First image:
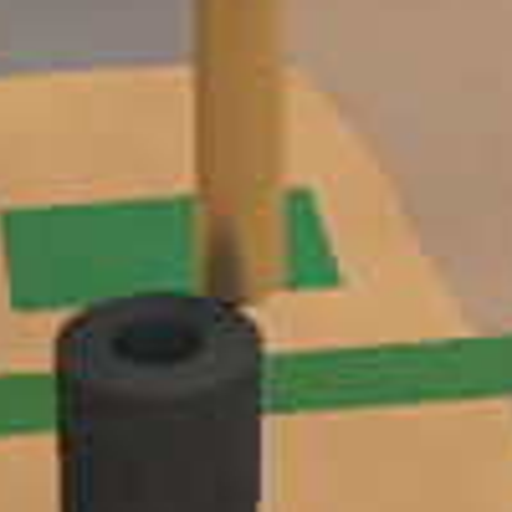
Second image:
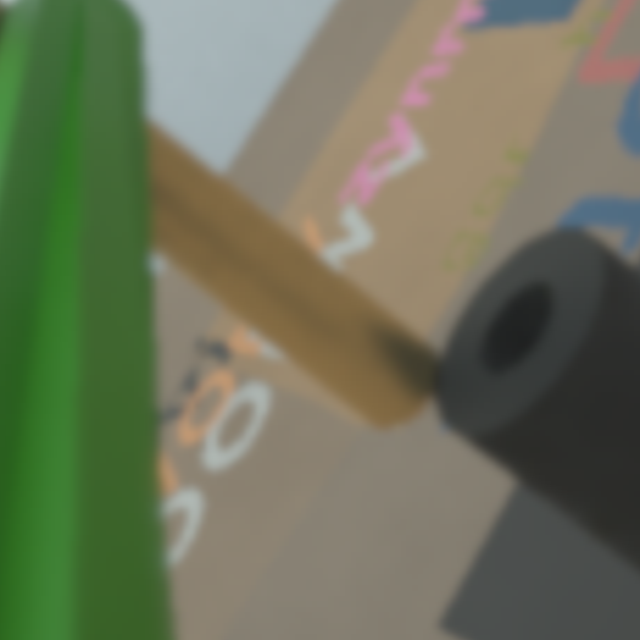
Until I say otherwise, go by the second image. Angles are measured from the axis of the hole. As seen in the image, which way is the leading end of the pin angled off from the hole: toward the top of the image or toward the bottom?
bottom

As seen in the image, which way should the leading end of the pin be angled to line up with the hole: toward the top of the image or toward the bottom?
top

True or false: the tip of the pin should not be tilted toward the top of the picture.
False

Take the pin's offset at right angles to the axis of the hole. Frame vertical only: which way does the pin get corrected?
Toward the top

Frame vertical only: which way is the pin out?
Toward the bottom

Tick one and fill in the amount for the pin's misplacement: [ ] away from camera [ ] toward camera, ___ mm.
Away from camera, 6.7 mm

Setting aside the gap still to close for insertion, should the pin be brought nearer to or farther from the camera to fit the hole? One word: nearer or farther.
nearer
